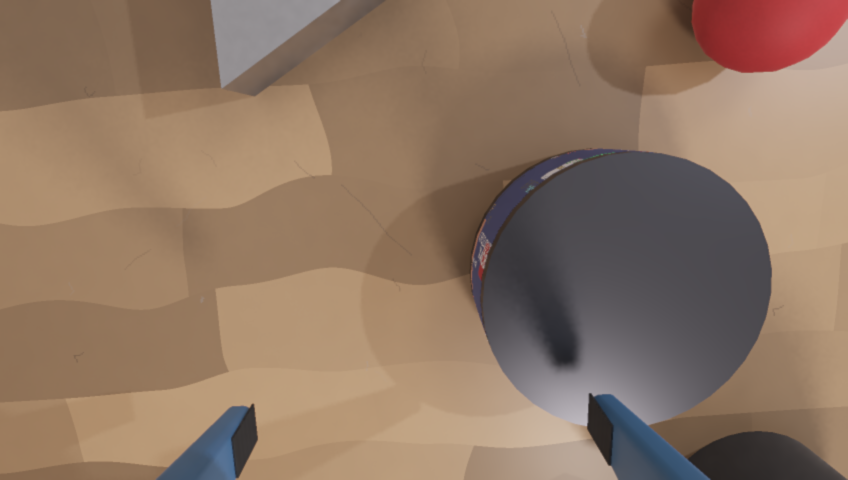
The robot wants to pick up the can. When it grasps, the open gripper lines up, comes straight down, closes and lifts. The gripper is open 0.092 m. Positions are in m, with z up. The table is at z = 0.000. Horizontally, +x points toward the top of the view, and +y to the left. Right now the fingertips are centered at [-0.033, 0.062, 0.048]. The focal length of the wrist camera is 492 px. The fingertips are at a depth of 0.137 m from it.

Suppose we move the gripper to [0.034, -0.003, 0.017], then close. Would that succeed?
No

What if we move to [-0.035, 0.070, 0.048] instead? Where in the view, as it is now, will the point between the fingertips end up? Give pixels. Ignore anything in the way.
[394, 421]

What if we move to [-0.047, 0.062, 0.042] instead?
[422, 446]

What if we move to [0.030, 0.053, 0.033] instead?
[453, 183]

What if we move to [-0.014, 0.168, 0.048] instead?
[23, 355]

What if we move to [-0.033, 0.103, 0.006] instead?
[304, 352]

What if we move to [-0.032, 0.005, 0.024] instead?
[595, 368]
